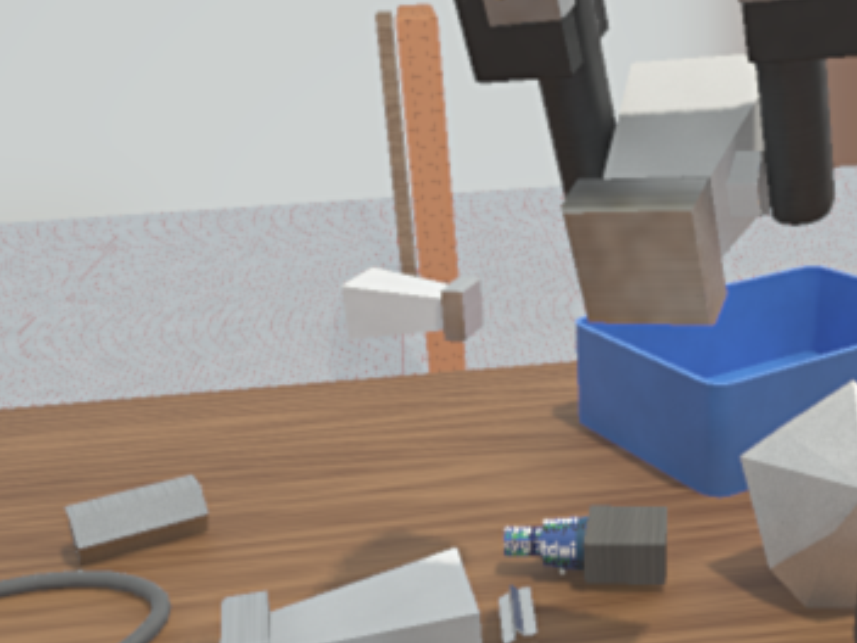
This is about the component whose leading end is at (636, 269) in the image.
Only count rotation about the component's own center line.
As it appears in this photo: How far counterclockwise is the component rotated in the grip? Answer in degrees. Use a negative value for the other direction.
0
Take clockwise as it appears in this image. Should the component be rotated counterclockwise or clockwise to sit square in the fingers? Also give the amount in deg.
0 deg
